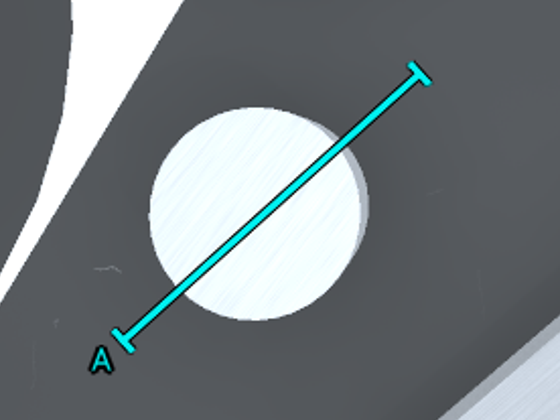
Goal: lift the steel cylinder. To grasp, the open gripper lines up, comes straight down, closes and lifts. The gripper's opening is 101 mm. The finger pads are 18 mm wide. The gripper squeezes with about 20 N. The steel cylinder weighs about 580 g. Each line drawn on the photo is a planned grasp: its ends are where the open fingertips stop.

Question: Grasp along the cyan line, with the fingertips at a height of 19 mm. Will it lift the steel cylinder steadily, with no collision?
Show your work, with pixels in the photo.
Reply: Open fingertips: (123, 340) and (419, 73)
Way in: clear.
The fingers overlap it by 18 mm from their tips.
Width at the pads: 49 mm
Once gripped, the pads press on it head-on.
Weight: about 580 g
Center of mass: (266, 209), 1 mm horizontally from the middle of where it's gripped
The pads can hold that.
Answer: Yes.
